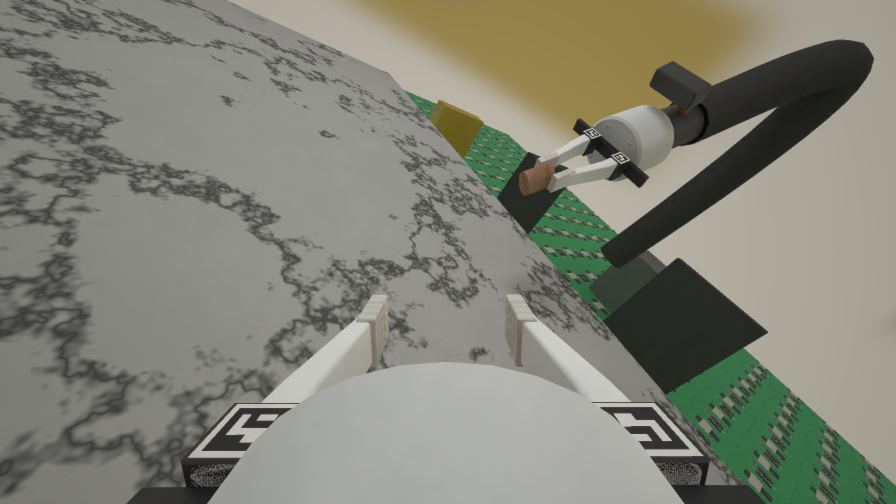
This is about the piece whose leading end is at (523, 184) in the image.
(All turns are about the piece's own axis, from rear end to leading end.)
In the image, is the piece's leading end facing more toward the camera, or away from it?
toward

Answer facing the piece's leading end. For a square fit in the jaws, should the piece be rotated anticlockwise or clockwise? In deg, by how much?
clockwise, 28°

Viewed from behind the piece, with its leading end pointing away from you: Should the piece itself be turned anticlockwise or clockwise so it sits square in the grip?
anticlockwise
